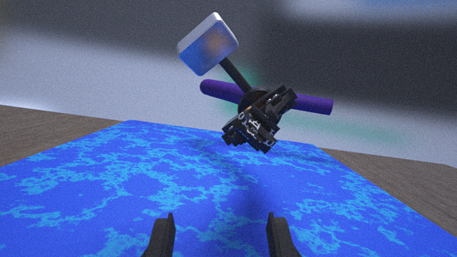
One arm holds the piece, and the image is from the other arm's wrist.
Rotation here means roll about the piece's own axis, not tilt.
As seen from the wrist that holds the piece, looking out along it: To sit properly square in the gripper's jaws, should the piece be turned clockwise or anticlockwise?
anticlockwise

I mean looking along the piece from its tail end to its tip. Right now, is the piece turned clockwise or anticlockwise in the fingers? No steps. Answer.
clockwise

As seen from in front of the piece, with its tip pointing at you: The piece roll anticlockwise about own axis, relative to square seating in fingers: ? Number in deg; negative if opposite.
12

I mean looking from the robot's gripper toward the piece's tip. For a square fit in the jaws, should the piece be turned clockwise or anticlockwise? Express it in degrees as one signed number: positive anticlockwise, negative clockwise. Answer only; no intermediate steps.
12
